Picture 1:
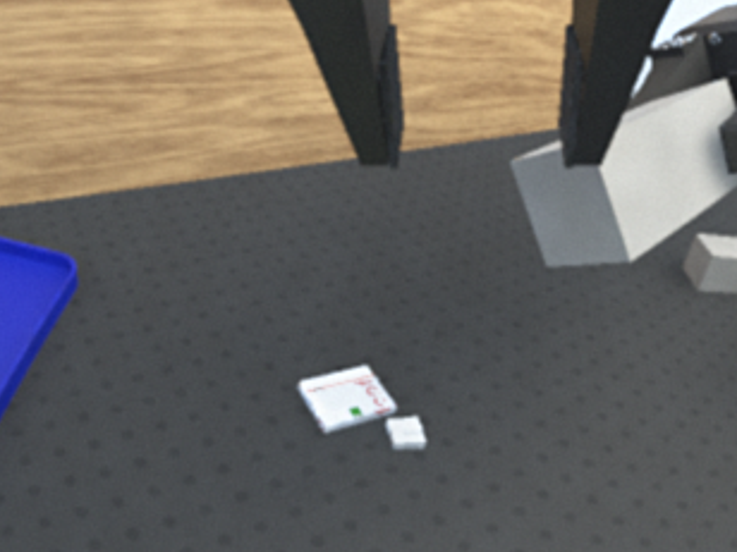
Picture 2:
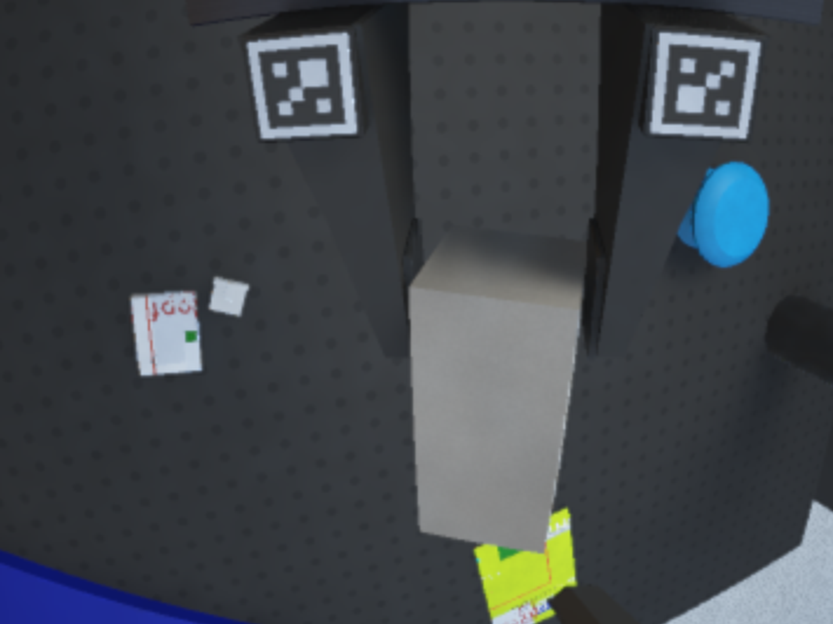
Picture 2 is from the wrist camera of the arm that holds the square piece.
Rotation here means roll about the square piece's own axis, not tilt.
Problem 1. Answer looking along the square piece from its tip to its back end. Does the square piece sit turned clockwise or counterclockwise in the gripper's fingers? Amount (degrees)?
Counterclockwise, 10.3°

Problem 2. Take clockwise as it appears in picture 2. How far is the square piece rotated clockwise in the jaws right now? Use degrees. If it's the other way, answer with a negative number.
10.3

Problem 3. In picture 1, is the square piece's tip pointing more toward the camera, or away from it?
Toward

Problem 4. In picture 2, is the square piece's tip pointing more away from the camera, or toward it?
Away

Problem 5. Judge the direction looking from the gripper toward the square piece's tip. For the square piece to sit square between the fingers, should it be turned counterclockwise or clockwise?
Counterclockwise

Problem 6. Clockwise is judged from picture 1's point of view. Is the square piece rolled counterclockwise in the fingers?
Yes
